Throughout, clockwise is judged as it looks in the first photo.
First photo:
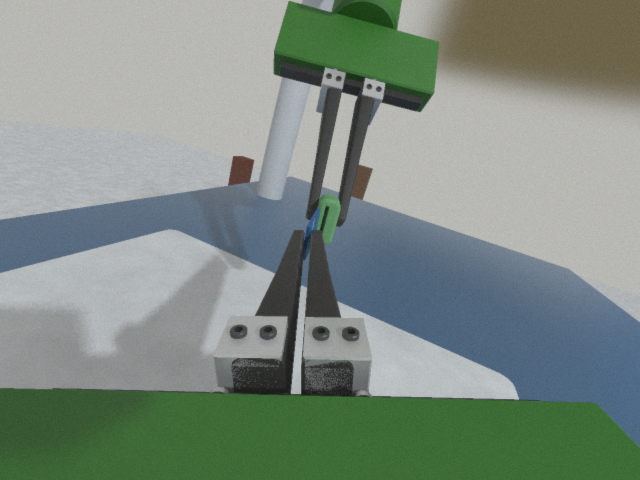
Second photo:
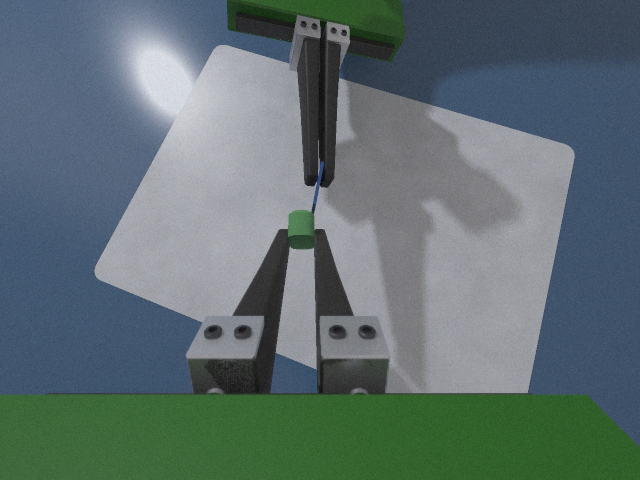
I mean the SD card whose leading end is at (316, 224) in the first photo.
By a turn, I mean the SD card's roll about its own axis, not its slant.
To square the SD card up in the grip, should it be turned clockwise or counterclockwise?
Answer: Counterclockwise
